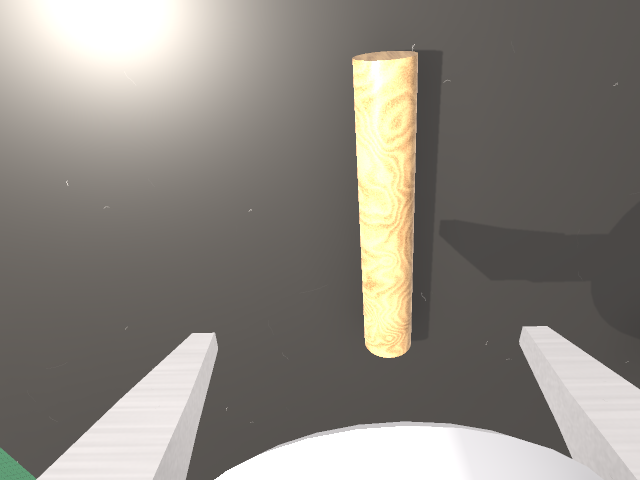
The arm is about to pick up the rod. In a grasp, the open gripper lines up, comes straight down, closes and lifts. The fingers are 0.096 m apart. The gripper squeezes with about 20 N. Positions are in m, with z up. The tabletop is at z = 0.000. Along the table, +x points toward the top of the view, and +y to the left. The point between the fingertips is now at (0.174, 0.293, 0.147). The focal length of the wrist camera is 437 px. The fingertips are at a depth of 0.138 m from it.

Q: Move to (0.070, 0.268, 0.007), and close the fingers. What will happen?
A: It's held firmly, and lifts cleanly.
